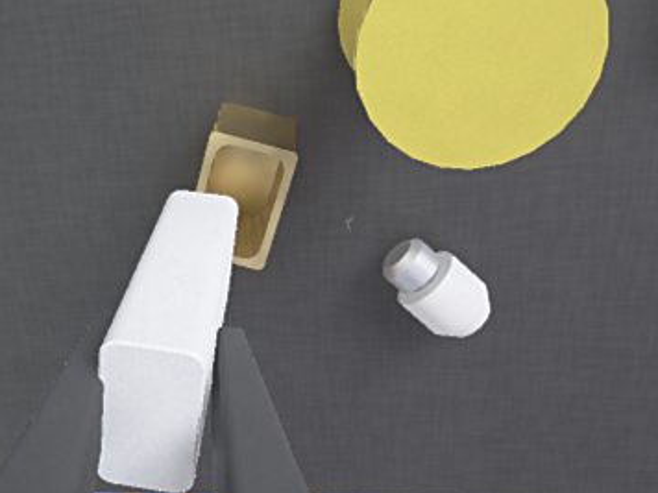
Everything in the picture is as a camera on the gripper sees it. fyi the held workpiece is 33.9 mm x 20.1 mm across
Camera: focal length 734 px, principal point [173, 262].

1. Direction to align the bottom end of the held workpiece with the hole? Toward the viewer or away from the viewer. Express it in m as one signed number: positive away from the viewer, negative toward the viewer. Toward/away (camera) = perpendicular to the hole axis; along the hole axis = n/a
-0.0065
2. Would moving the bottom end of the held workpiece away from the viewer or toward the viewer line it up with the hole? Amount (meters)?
0.0065 m toward
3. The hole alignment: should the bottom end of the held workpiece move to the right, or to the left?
Right
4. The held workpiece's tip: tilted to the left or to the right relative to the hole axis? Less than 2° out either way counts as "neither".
neither
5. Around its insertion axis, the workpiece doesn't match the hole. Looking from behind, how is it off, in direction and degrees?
Counter-clockwise by 8°
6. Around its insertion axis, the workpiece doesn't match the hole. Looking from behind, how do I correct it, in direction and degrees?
Clockwise by 8°
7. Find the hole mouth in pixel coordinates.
[237, 203]
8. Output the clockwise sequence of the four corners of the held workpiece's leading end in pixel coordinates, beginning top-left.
[170, 190], [237, 198], [224, 301], [162, 292]
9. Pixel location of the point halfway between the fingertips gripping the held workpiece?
[166, 344]
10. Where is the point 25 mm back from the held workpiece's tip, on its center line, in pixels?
[187, 285]
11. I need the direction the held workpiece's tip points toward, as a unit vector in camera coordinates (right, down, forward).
[0.15, -0.42, 0.90]
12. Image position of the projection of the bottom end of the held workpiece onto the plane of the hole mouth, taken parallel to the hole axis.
[207, 215]
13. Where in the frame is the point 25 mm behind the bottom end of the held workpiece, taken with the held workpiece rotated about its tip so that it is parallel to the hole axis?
[187, 285]
